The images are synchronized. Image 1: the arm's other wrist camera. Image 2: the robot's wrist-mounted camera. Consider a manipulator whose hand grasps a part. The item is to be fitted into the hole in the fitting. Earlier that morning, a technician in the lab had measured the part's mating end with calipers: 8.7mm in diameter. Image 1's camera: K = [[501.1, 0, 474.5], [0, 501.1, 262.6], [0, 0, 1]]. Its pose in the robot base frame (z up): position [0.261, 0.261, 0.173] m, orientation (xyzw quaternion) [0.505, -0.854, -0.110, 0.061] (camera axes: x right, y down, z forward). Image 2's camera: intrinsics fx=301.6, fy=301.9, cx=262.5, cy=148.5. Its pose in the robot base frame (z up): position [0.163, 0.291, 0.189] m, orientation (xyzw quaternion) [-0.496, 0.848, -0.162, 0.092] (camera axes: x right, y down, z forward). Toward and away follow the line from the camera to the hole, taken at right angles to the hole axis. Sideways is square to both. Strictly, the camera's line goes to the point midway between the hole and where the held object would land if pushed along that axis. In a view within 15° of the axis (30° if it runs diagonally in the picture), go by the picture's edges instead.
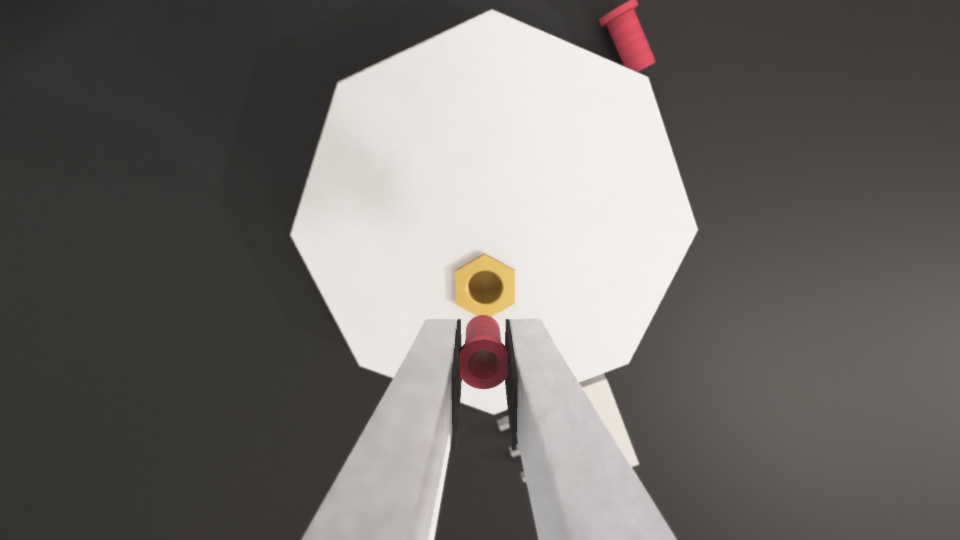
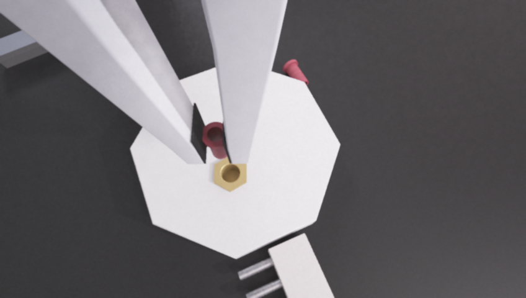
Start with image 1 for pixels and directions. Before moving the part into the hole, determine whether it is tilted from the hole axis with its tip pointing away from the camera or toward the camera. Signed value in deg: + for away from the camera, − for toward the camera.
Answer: 0
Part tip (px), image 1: [482, 331]
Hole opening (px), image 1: [485, 287]
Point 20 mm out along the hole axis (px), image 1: [486, 308]
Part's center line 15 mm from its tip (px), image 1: [483, 356]
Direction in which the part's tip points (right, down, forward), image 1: [0.01, -0.25, 0.97]
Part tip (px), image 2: [220, 150]
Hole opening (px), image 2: [230, 172]
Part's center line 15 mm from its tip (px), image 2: [216, 138]
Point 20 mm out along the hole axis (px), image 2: [226, 161]
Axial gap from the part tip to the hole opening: 36.8 mm
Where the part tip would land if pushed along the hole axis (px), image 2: [228, 173]
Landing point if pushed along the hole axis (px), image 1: [481, 287]
